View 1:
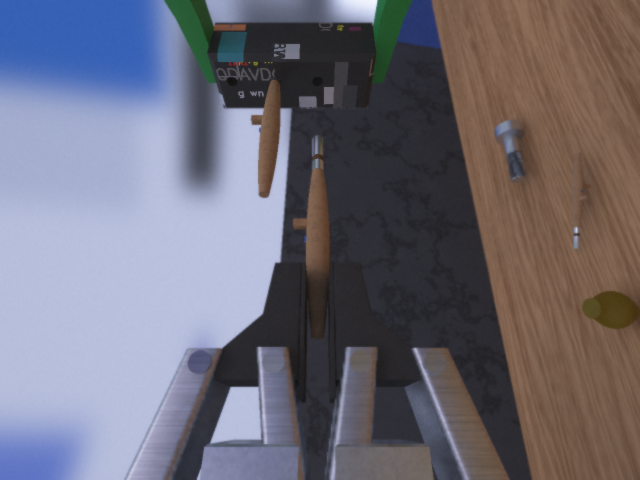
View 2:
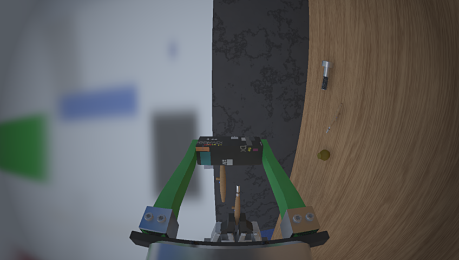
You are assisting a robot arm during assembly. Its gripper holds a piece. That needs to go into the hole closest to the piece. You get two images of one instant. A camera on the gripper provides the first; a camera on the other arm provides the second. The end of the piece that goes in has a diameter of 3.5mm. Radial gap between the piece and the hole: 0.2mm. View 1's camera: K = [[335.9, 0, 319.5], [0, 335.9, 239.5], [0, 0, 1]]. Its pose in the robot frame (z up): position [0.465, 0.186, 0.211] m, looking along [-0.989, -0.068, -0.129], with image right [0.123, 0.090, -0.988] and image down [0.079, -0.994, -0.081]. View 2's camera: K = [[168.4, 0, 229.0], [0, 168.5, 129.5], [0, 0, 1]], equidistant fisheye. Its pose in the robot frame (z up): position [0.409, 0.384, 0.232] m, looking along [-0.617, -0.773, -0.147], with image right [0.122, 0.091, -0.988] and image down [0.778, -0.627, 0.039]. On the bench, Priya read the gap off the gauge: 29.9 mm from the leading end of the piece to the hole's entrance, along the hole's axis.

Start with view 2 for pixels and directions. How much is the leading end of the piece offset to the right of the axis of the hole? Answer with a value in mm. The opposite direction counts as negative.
0
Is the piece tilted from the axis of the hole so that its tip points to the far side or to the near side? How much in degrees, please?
0°
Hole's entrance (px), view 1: (317,81)
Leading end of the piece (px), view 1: (317,138)
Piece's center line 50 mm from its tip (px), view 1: (317,275)
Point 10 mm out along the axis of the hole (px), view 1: (317,99)
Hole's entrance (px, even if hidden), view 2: (238,161)
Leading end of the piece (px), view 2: (238,185)
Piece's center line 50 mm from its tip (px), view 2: (237,216)
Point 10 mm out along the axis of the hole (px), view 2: (238,169)
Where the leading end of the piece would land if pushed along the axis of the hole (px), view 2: (238,161)
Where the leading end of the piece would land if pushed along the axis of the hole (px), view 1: (318,81)
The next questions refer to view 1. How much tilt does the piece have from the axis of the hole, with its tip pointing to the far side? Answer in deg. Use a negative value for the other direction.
0
